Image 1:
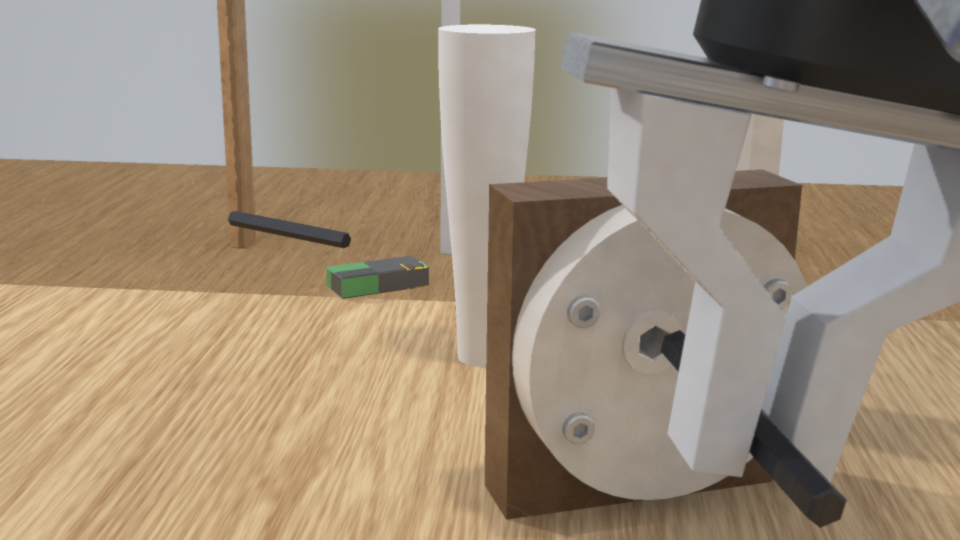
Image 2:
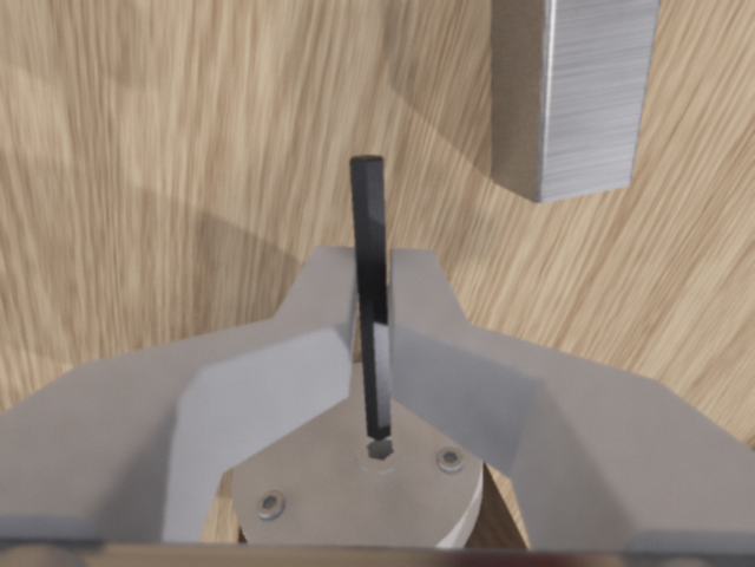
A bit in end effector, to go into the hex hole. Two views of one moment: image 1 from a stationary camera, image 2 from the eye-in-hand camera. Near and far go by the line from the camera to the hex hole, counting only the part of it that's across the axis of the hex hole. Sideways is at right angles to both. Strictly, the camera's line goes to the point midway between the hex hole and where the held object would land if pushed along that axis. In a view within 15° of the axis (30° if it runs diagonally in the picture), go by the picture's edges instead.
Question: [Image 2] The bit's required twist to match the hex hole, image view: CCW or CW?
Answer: CCW
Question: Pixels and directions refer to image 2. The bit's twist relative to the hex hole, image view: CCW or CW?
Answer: CW
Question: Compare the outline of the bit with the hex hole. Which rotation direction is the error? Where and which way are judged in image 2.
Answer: Clockwise
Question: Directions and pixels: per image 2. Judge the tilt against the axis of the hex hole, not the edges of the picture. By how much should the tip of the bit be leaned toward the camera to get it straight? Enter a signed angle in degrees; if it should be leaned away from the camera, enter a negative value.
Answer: -1.6°
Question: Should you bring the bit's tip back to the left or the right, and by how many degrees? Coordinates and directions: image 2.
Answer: The right, 5.7°
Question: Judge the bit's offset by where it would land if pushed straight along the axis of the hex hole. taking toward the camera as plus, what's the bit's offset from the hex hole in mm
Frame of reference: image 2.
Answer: +3.5 mm
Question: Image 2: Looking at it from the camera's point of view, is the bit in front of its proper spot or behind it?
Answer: front
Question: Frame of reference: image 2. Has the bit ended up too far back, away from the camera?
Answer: No
